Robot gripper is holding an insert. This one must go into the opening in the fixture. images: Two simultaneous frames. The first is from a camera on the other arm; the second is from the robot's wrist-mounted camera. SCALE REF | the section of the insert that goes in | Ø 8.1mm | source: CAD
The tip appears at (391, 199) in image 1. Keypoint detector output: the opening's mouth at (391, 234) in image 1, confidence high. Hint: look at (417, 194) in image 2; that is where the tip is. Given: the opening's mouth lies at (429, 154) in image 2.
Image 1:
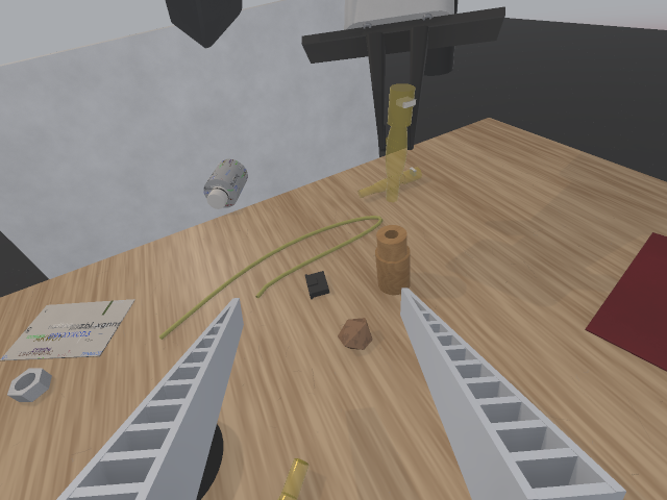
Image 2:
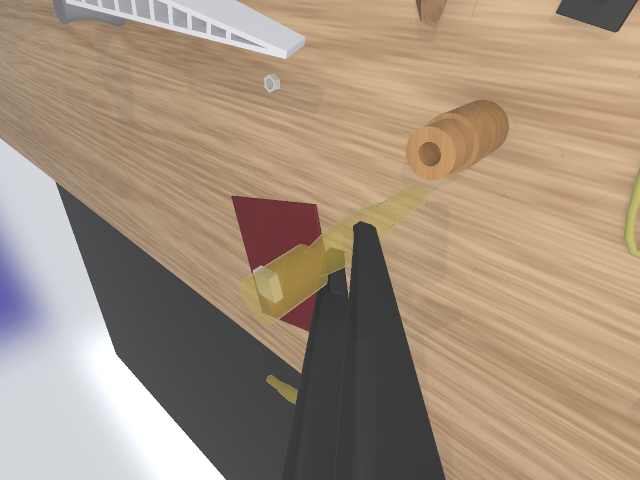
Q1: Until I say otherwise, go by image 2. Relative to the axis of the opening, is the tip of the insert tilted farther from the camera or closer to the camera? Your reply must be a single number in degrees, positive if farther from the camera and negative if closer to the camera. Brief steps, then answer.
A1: If it were straight, the insert would be seen about 35° from end-on
It's seen about 41° from end-on
Its back end leans 41 - 35 = 6° farther from the camera, so its tip points closer to the camera
Answer: -6
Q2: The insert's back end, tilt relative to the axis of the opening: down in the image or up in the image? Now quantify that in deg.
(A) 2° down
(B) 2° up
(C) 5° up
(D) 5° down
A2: A
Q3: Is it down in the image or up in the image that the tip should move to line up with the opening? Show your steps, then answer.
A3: Tip at (417, 194), opening at (429, 154)
Gap along the axis ≈ 21.4 mm
Pushed straight in, it lands at (445, 176)
Its miss has a component of 27.2 px down in the image
Scale that way ≈ 2.67 px/mm
Offset = 27.2 / 2.67 = 10.2 mm
Answer: Up
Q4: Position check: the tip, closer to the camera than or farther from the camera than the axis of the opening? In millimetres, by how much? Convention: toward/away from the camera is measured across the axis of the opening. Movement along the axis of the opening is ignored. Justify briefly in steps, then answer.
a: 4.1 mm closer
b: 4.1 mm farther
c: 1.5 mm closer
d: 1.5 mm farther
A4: Image 2: tip at (417, 194), opening at (429, 154)
Image 1: tip at (391, 199), opening at (391, 234)
Let g be the gap along the axis, d the offset away from image 2's camera, and s the offset downward in image 2
s ≈ 10.2 mm
In image 2 it looks 9.1 mm out along the axis: 0.51 g + 0.86 d - 0.05 s = 9.1
In image 1 it looks 23.0 mm out along the axis: 0.77 g - 0.17 d + 0.61 s = 23.0
Solving: g = 21.4 mm, d = -1.5 mm
Answer: c
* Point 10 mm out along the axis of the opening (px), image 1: (390, 222)
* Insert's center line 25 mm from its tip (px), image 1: (395, 164)
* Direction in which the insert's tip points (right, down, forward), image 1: [0.03, 0.74, 0.67]
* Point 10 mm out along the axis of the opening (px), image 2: (416, 161)
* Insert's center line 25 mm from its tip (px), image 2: (370, 225)
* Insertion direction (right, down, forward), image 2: [0.66, -0.39, 0.64]
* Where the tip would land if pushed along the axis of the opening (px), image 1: (392, 224)
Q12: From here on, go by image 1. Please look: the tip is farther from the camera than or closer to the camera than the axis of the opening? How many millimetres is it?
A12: 10.2 mm farther
